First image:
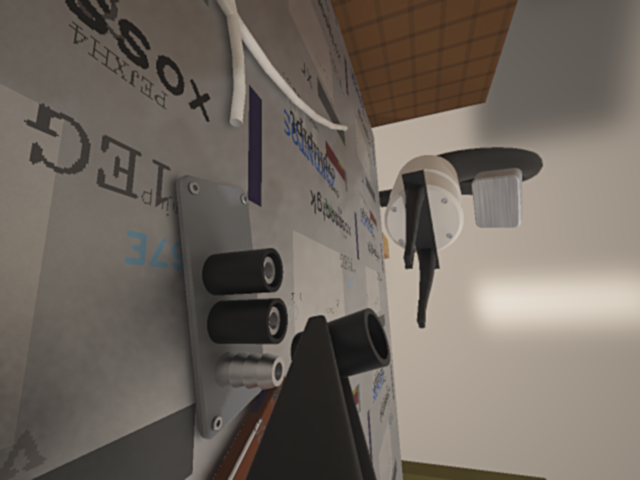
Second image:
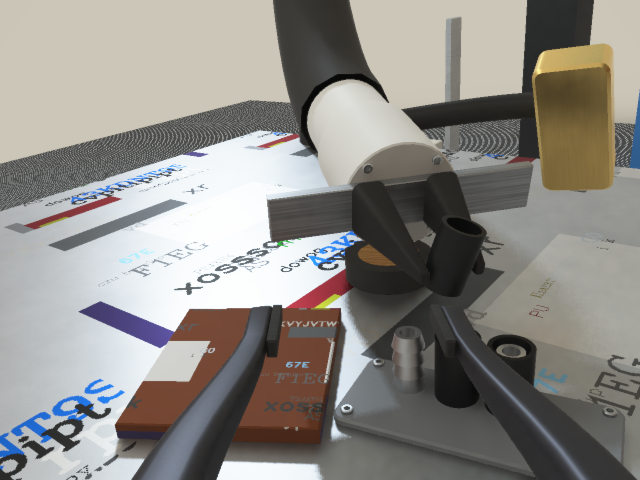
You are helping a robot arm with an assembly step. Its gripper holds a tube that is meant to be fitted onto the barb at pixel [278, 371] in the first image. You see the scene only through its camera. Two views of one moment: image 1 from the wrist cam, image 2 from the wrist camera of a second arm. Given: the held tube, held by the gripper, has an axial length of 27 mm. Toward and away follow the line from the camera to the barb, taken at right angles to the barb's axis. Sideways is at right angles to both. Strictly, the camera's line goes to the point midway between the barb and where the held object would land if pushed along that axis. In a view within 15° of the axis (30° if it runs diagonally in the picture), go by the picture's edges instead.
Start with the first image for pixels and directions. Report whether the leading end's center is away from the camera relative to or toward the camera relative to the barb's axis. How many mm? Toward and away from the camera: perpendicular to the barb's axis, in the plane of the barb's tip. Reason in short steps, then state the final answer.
The first image: leading end at (305, 358), barb at (278, 371)
The second image: leading end at (441, 285), barb at (408, 332)
Let g be the gap along the axis, d the offset away from the first image's camera, and s the offset downward in the first image
s ≈ -4.7 mm
In the first image it looks 8.9 mm out along the axis: 0.89 g + 0.46 d + 0.01 s = 8.9
In the second image it looks 19.2 mm out along the axis: 0.85 g - 0.38 d + 0.35 s = 19.2
Solving: g = 17.8 mm, d = -15.0 mm
=> Toward, 15.0 mm
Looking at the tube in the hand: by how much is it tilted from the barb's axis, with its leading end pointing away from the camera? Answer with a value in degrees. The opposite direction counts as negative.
11
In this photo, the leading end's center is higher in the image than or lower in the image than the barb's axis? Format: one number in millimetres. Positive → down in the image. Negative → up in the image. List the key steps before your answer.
Leading end at (305, 358), barb at (278, 371)
Gap along the axis ≈ 17.8 mm
Pushed straight on, it lands at (260, 357)
Its miss has a component of 13.4 px up in the image
Scale that way ≈ 2.84 px/mm
Offset = 13.4 / 2.84 = 4.7 mm
=> -4.7
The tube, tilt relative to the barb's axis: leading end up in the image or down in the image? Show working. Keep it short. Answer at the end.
Leading end at (305, 358)
20 mm back along its center line: (356, 342)
If it were straight, that would be at (362, 359)
The difference has a component of 16.5 px up in the image
At about 3.3 px/mm, that's 16.5 / 3.3 = 5.0 mm
Its back end leans asin(5.0 / 20) = 14° that way, so its leading end points down in the image
=> Down
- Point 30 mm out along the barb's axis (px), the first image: (350, 374)
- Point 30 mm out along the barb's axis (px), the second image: (407, 266)
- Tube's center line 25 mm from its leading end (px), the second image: (462, 231)
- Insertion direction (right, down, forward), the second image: [0.07, 0.92, 0.38]
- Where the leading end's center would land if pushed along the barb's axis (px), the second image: (440, 322)
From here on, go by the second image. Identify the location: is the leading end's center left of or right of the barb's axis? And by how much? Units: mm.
Right, 13.4 mm
